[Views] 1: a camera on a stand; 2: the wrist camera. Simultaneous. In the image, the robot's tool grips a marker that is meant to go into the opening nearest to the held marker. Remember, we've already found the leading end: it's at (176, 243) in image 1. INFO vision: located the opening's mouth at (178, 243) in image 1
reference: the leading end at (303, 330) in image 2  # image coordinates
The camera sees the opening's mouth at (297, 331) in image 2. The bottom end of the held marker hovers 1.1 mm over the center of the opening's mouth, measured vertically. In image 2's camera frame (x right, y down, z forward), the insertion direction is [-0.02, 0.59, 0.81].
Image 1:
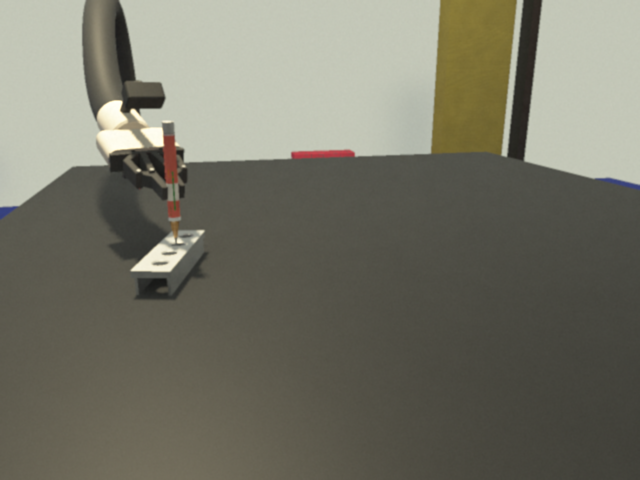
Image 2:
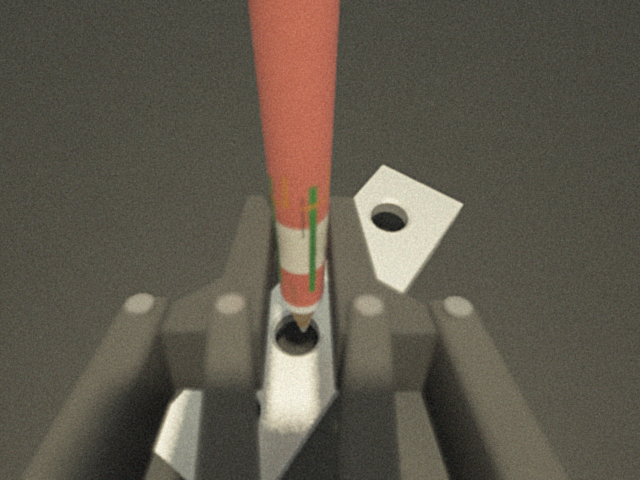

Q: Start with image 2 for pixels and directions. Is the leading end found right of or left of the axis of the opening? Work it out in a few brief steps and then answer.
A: Leading end at (303, 330), opening at (297, 331)
Gap along the axis ≈ 1.1 mm
Pushed straight in, it lands at (303, 331)
Its miss has a component of 6.4 px right
Scale that way ≈ 2.81 px/mm
Offset = 6.4 / 2.81 = 2.3 mm
=> Right
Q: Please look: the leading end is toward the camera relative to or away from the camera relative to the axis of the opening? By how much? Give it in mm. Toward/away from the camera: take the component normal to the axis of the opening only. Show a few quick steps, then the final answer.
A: Image 2: leading end at (303, 330), opening at (297, 331)
Image 1: leading end at (176, 243), opening at (178, 243)
Let g be the gap along the axis, d the offset away from image 2's camera, and s the offset to the right in image 2
s ≈ 2.3 mm
In image 2 it looks 0.5 mm out along the axis: 0.42 g + 0.91 d - 0.01 s = 0.5
In image 1 it looks 0.8 mm out along the axis: 0.96 g - 0.27 d - 0.09 s = 0.8
Solving: g = 1.1 mm, d = 0.1 mm
=> Away, 0.1 mm
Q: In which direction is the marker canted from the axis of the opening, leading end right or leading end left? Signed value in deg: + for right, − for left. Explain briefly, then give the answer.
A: Leading end at (303, 330)
50 mm back along its center line: (301, 253)
If it were straight, that would be at (305, 249)
The difference has a component of 4.4 px left
At about 3.76 px/mm, that's 4.4 / 3.76 = 1.2 mm
Its rear end leans asin(1.2 / 50) = 1° that way, so its leading end points right
=> 1
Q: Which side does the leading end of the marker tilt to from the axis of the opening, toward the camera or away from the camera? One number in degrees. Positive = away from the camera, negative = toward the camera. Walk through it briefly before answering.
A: If it were straight, the marker would be seen about 25° from end-on
It's seen about 23° from end-on
Its rear end leans 25 - 23 = 2° toward the camera, so its leading end points away from the camera
=> 2
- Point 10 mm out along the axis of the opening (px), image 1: (177, 235)
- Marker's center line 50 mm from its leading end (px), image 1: (173, 200)
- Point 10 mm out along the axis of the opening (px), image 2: (297, 319)
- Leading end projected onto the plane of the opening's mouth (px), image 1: (176, 244)
